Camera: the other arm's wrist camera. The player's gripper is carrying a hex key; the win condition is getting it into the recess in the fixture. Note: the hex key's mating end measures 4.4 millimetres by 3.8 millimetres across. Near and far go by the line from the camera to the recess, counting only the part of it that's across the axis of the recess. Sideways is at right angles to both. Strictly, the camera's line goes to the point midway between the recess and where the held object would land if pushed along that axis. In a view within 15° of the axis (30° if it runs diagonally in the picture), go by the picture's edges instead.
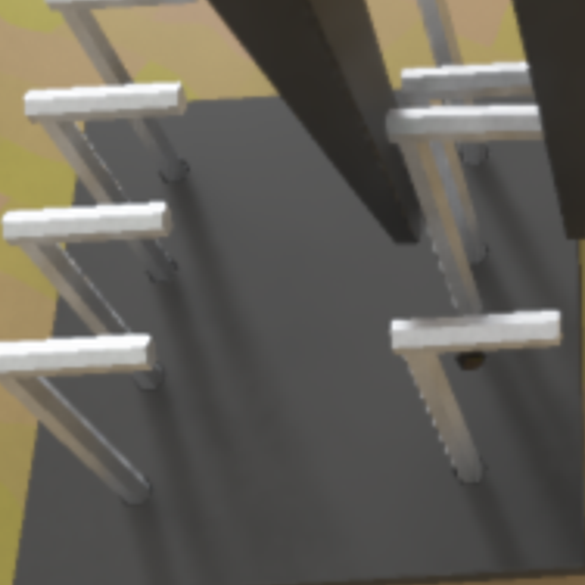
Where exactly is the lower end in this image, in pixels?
[469, 309]
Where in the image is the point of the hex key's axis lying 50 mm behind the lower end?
[411, 140]
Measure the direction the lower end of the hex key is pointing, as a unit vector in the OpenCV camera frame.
[0.02, 0.47, 0.88]
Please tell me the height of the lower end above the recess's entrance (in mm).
3.6 mm
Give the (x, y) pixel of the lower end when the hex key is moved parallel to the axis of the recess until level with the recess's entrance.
[472, 319]
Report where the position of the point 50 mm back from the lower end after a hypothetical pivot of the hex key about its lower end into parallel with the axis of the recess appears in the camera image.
[411, 140]
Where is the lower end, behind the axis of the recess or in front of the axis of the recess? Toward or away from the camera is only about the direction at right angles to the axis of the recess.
Behind
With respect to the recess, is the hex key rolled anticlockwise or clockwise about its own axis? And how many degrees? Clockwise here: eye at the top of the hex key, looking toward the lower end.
Unclear from this view: probably between 9.0° clockwise and 21.0° anticlockwise. I'd look again from closer, or from another side.
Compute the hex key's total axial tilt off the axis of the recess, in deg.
0.0°
